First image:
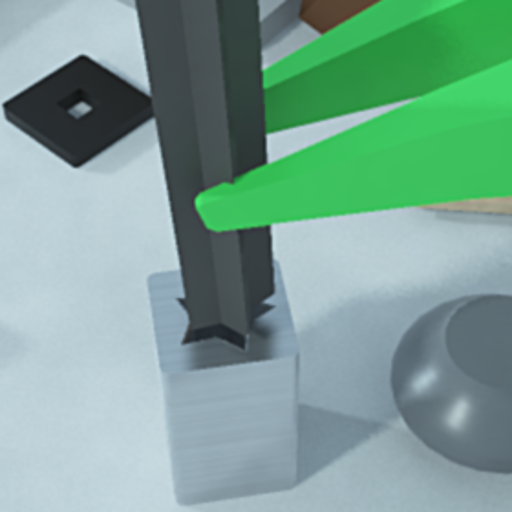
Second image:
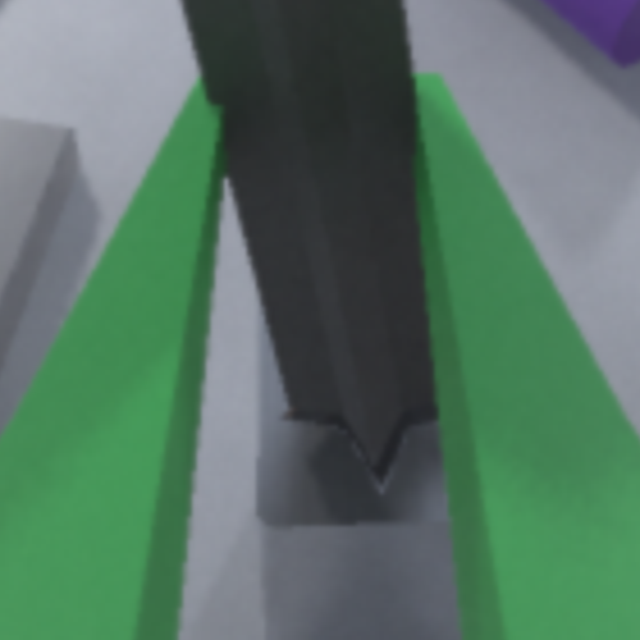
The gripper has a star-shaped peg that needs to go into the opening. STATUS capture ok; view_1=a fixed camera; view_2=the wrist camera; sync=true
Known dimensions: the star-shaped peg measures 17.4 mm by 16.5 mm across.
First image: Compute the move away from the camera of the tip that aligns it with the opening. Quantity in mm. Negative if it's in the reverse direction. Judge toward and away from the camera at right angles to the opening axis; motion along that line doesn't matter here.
0.4

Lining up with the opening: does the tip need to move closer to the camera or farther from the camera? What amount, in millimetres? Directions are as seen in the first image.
farther, 0.4 mm

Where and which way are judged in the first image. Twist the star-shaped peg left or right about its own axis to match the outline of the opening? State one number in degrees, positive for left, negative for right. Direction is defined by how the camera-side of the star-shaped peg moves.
-2

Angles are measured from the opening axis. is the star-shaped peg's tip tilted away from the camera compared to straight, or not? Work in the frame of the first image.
yes

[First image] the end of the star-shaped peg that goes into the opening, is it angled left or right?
right

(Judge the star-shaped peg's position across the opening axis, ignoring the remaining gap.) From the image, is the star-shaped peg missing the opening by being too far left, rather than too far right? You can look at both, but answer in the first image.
No
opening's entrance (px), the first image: (221, 313)
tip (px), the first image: (226, 300)
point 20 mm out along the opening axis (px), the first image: (217, 241)
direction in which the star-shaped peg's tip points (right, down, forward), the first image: [0.02, 0.52, 0.86]
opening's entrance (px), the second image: (374, 383)
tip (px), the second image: (371, 372)
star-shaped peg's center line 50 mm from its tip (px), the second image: (304, 30)
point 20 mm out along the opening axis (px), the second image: (379, 277)
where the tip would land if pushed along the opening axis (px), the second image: (370, 393)
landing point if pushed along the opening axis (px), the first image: (227, 315)

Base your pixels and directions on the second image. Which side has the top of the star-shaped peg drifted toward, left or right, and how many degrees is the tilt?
Left, 8°
